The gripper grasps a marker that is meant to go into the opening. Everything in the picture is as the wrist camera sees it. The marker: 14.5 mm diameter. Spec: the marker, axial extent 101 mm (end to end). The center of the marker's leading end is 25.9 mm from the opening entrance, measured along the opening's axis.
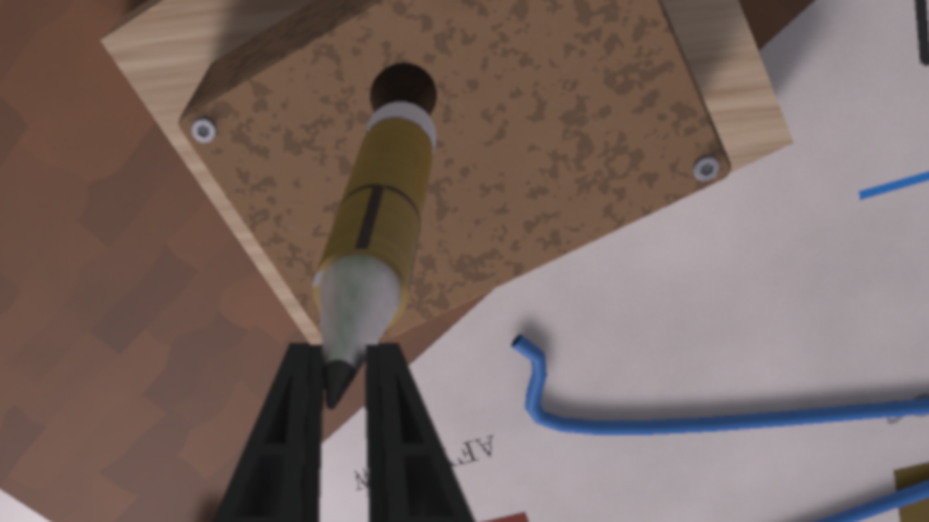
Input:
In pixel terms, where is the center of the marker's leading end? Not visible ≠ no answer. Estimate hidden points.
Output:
(401, 135)
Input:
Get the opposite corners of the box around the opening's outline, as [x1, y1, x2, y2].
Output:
[369, 62, 437, 128]
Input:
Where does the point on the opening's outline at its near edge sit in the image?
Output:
(404, 62)
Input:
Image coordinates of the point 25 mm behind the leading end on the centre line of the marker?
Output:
(389, 180)
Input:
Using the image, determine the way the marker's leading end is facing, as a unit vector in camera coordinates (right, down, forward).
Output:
[0.13, -0.52, 0.84]
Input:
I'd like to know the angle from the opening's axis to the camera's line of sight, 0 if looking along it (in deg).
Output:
17.5
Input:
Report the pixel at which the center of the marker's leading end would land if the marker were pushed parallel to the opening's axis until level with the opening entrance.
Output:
(402, 96)
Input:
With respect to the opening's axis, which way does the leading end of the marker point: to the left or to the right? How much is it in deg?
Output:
4.2 degrees right
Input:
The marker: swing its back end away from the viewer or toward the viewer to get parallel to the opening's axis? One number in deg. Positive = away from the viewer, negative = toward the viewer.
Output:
+0.2
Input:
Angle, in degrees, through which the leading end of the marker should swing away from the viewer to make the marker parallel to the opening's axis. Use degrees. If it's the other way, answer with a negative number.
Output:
-0.2
